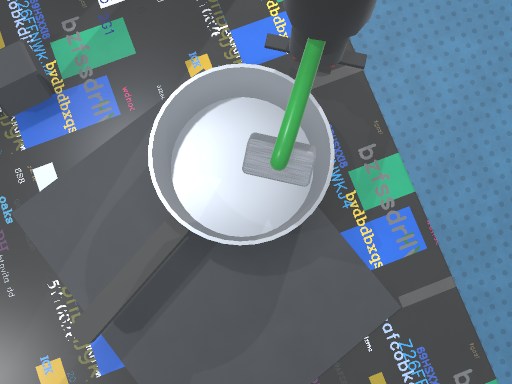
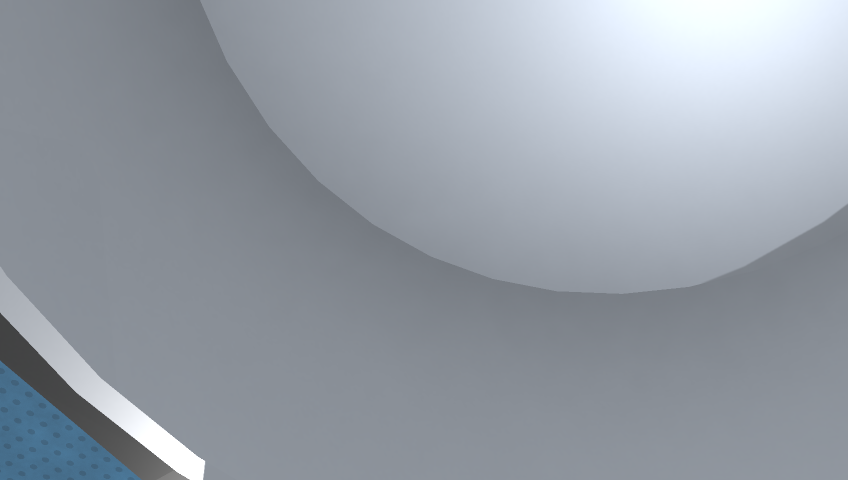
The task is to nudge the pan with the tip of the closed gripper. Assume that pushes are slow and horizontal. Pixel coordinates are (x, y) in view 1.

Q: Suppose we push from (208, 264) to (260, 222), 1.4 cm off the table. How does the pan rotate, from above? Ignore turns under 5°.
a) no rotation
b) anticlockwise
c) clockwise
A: b
